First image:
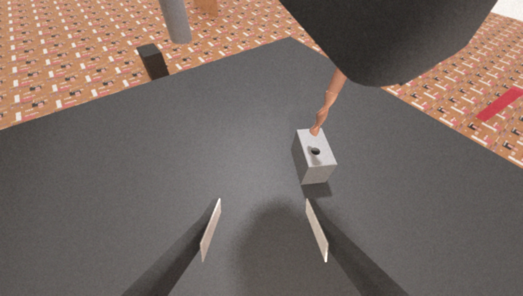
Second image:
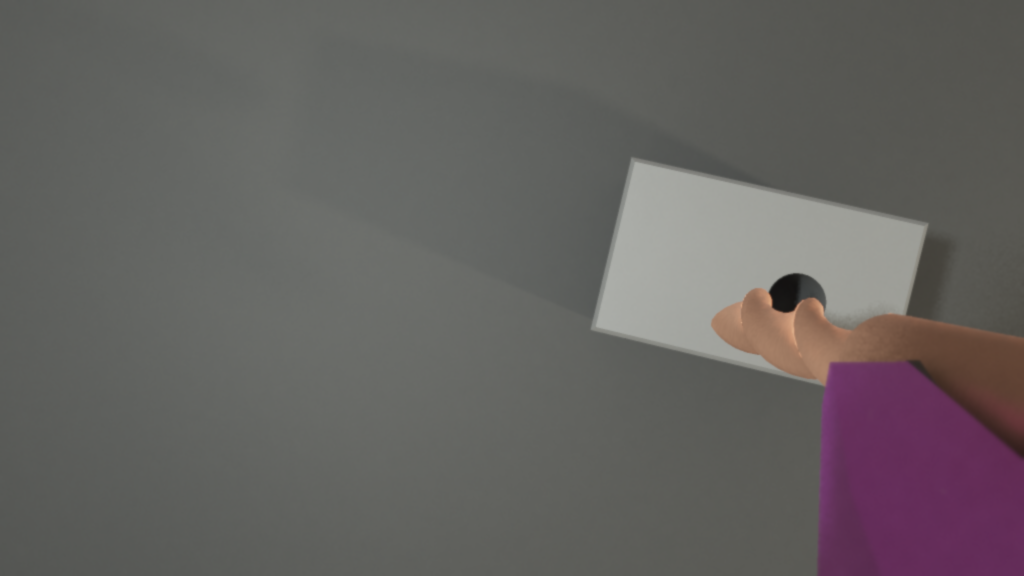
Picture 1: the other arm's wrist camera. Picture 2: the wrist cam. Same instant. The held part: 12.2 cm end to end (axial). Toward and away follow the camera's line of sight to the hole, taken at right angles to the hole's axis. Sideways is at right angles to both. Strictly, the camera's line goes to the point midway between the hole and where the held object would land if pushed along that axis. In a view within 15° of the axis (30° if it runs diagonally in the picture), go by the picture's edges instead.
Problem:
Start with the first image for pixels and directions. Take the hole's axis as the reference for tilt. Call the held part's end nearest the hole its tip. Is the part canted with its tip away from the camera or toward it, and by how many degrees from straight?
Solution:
Tip away from the camera, 5.5°

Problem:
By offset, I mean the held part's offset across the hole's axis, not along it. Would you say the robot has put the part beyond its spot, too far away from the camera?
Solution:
Yes

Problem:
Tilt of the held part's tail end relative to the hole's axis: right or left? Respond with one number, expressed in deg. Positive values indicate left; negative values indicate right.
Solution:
-2.6

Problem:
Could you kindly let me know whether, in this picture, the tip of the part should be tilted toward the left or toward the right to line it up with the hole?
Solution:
The tip should be tilted toward the right.

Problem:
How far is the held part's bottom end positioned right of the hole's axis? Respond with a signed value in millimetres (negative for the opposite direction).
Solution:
-11.3
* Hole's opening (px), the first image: [315, 151]
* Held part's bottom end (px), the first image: [312, 133]
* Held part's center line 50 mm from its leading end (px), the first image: [326, 103]
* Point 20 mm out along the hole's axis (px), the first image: [320, 141]
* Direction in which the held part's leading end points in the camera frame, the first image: [-0.05, 0.51, 0.86]
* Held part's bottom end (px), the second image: [740, 315]
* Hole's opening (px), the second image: [796, 302]
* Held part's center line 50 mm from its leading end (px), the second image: [834, 346]
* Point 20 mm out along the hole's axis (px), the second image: [818, 305]
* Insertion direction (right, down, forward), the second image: [0.10, -0.01, 1.00]
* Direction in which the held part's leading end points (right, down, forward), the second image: [0.00, -0.05, 1.00]
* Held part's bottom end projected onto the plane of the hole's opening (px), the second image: [727, 312]
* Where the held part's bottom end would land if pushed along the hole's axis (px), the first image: [308, 143]

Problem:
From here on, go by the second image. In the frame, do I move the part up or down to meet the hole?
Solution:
up
